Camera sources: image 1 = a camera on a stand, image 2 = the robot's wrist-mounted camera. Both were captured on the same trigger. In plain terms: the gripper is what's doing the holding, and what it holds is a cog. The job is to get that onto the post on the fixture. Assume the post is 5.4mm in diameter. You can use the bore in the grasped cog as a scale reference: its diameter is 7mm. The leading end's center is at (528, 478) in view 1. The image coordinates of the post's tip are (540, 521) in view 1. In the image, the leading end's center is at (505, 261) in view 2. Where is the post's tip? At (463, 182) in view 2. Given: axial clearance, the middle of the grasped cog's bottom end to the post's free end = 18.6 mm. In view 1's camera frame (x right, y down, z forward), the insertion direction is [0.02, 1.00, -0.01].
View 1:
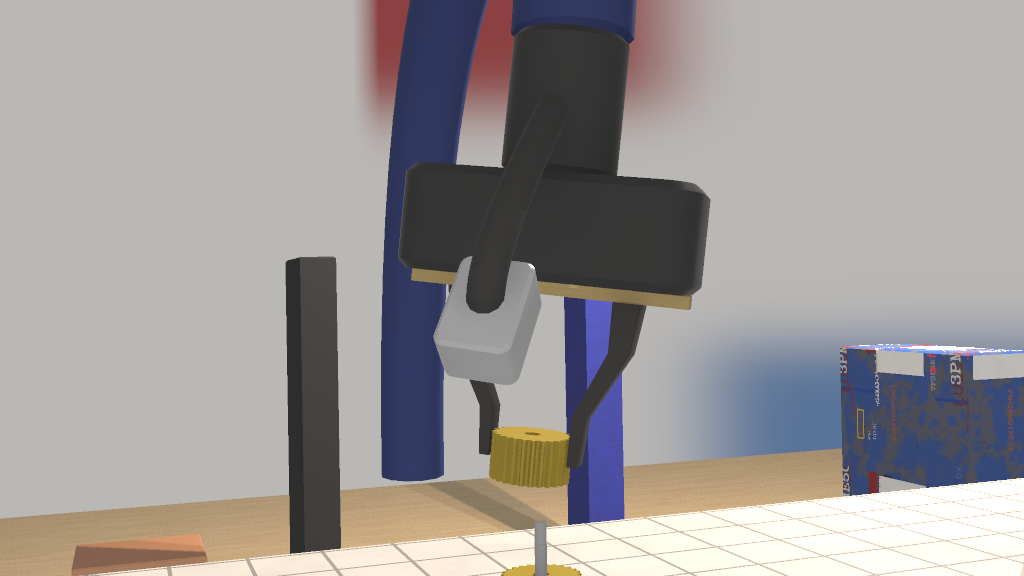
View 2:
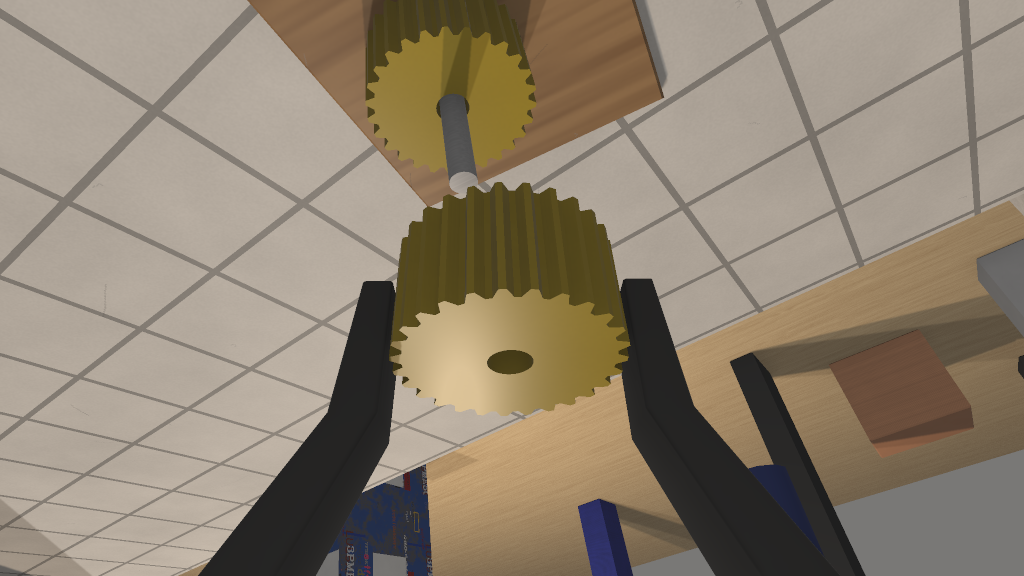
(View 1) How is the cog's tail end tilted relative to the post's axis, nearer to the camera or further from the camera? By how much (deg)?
2.4° nearer
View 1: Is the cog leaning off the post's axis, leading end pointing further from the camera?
yes
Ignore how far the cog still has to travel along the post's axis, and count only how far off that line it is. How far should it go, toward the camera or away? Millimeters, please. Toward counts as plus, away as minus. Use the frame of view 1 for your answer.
+3 mm
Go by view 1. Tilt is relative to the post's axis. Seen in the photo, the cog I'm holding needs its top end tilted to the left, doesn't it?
Yes
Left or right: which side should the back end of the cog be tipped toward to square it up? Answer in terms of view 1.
Left
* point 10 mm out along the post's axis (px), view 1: (539, 499)
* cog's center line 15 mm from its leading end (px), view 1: (531, 445)
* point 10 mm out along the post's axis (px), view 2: (469, 221)
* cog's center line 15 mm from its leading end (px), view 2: (509, 334)
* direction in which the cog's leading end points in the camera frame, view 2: [-0.04, -0.78, 0.62]
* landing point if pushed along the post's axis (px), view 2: (492, 187)
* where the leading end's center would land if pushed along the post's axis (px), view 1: (529, 520)
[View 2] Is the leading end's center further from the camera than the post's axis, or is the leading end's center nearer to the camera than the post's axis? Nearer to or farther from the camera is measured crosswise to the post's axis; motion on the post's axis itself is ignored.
further
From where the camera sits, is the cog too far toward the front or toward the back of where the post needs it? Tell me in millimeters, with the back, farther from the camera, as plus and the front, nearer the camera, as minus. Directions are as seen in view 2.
+2 mm
